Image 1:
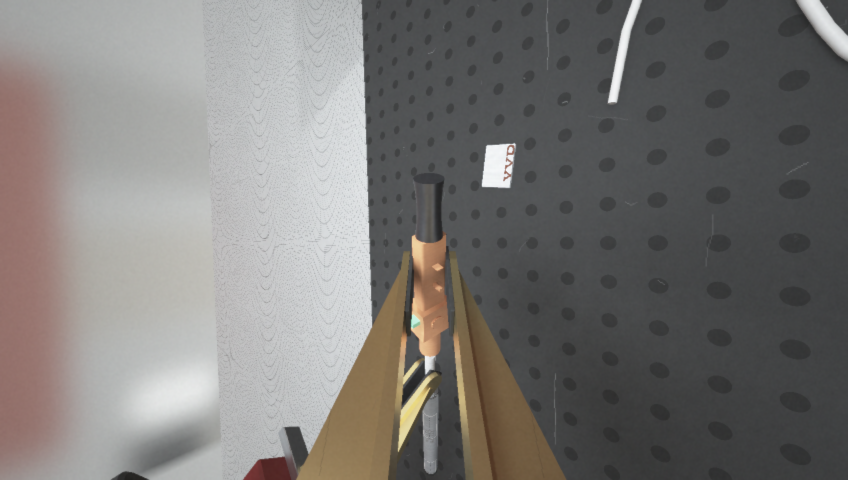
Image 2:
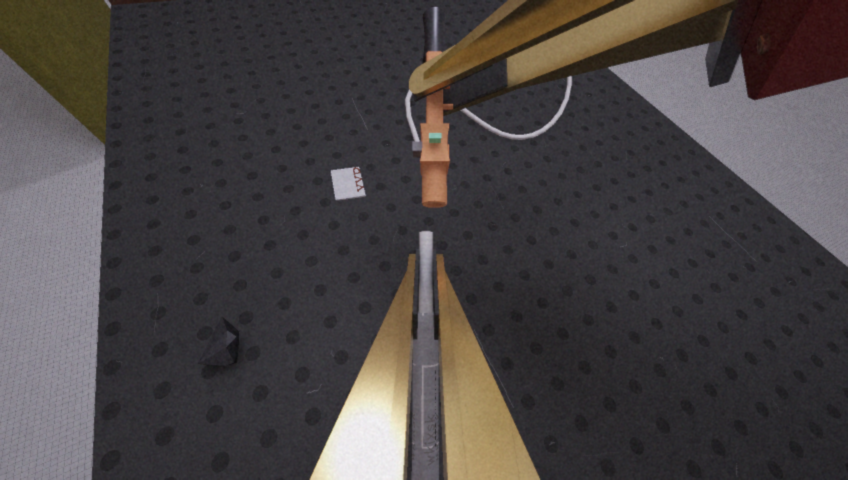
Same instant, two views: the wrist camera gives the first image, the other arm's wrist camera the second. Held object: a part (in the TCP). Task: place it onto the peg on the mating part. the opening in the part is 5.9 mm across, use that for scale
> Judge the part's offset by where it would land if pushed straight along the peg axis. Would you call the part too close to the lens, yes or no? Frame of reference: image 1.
Yes

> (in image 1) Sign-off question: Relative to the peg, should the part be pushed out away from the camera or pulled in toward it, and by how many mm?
Out away from the camera, 4 mm

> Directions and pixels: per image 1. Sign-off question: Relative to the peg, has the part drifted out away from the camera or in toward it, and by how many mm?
In toward the camera, 4 mm
